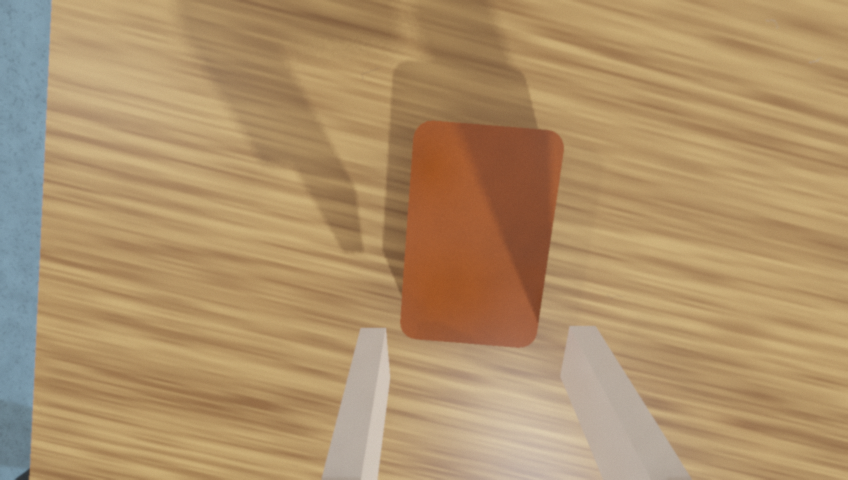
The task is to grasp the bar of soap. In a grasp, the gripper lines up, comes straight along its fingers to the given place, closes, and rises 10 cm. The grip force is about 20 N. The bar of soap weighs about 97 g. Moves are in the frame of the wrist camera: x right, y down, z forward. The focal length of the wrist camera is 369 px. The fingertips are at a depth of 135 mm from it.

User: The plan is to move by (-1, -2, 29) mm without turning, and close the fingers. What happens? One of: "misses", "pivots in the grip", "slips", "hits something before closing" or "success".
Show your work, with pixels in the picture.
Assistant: Open fingertips: (392, 327) and (536, 326)
Their height above the table: 12 mm
Way in: clear.
The fingers overlap it by 14 mm from their tips.
Width at the pads: 56 mm
Once gripped, the pads press on it head-on.
Weight: about 97 g
Center of mass: (474, 234)
The pads can hold that.
Answer: success
